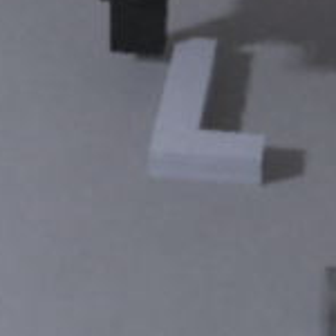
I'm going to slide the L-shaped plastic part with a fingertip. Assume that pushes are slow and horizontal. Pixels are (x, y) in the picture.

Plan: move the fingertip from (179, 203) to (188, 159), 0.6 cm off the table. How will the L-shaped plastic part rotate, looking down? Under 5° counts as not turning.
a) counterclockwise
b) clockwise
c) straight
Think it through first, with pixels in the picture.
In the picture, it goes mostly up.
The center of mass is at (194, 116).
The push's line passes through the center of mass.
Pushing up, through the center of mass, slides it with almost no turn.
Answer: c
